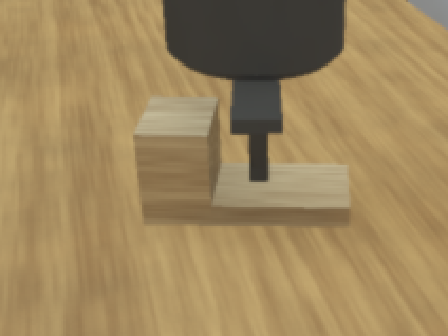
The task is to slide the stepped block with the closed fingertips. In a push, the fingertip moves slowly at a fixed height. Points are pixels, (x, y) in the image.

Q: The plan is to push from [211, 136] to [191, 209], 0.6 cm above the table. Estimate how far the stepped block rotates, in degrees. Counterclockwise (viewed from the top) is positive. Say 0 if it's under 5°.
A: 51
